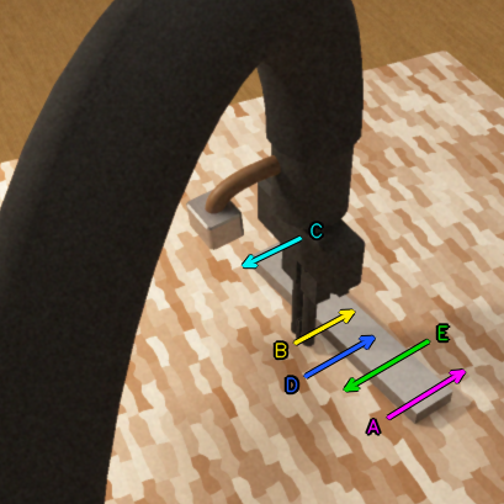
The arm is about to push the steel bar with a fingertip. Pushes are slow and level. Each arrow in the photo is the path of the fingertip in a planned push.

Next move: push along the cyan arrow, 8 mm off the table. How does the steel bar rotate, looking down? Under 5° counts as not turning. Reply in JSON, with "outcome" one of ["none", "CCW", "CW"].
{"outcome": "CCW"}
